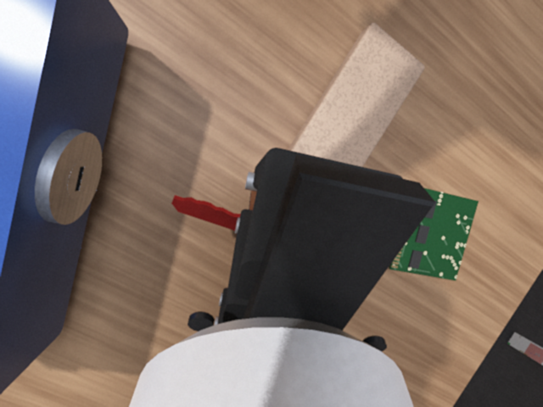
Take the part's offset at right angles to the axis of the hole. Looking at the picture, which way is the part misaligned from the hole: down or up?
Up

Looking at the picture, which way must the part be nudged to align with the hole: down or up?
Down

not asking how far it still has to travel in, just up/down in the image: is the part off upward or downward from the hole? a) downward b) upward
b

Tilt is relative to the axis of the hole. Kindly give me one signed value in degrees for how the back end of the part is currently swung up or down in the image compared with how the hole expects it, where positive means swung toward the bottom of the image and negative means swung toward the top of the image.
+5°

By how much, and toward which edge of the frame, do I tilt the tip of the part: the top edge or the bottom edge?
5° toward the bottom edge

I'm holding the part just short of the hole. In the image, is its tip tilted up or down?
Up

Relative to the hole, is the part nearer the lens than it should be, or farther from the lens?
Nearer

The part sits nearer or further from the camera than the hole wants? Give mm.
Nearer, 4.5 mm.

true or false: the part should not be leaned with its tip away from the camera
false
